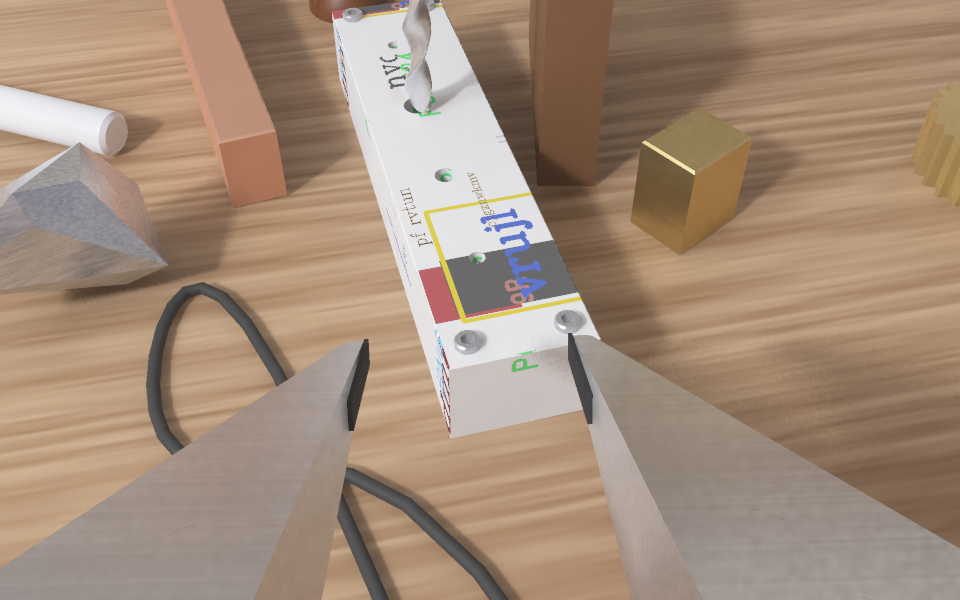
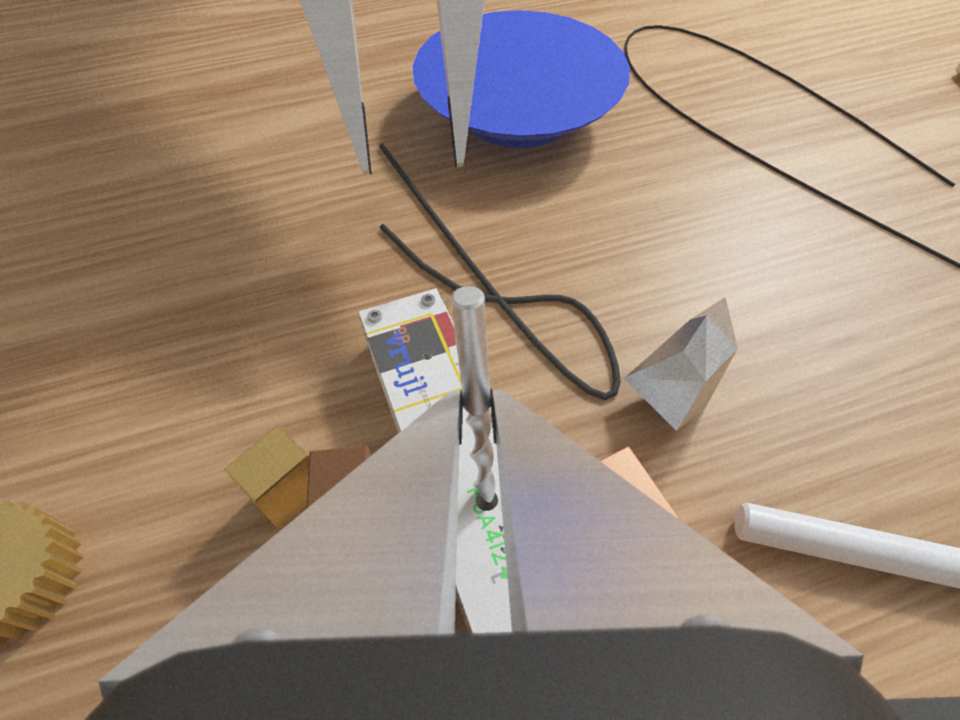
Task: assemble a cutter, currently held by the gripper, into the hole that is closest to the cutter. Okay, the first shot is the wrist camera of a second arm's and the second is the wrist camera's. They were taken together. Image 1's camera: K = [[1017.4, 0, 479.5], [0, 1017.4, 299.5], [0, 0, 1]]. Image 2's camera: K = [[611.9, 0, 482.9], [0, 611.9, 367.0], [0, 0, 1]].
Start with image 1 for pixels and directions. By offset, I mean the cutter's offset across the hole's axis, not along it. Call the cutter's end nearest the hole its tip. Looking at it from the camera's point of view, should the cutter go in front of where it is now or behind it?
behind
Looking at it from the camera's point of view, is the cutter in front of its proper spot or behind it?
front
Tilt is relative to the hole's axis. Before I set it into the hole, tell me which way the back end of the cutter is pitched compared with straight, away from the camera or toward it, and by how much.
Toward the camera by 6.4°
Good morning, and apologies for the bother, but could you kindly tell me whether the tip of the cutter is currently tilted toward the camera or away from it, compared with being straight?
Away
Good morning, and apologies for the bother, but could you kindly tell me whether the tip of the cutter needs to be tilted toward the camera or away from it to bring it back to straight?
Toward
